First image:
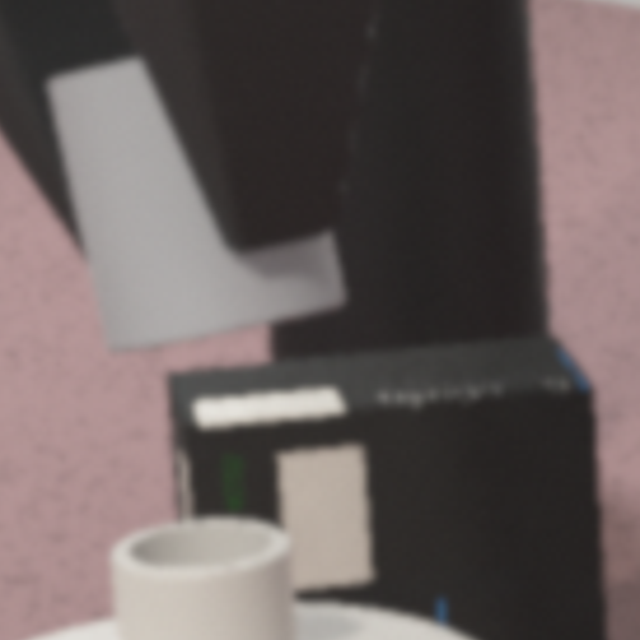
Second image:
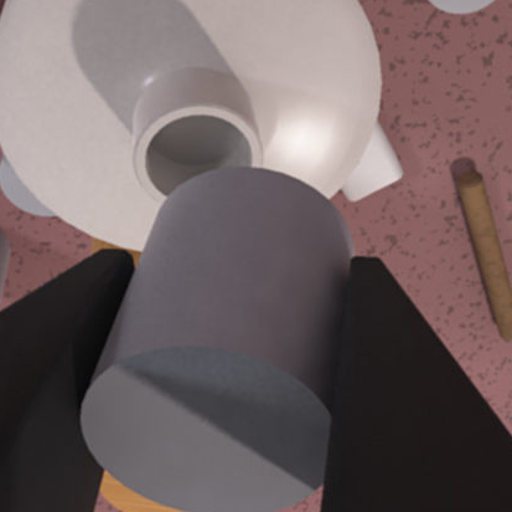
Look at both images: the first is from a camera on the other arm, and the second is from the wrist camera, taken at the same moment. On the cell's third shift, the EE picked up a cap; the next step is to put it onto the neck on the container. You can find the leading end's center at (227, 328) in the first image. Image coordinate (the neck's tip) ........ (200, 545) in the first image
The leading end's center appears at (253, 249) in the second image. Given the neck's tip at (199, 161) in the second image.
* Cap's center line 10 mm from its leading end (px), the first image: (202, 215)
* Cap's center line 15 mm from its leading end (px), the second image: (228, 357)
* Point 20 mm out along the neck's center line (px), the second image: (209, 265)
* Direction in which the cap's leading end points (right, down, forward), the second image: [0.06, -0.57, 0.82]
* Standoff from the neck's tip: 20 mm
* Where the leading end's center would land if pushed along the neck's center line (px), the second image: (236, 145)
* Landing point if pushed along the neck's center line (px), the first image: (244, 553)
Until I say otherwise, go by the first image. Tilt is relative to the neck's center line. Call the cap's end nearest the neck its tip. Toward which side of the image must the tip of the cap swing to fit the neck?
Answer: Left
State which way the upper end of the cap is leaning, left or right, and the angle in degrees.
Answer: Left, 8 degrees
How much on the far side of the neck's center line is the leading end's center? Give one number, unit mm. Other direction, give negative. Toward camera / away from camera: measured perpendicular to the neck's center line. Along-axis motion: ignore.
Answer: -3
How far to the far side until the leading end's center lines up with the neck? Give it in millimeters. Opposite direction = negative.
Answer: 3
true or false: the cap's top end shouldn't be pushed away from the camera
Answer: true
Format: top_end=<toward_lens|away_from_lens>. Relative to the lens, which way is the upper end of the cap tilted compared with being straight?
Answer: top_end=away_from_lens
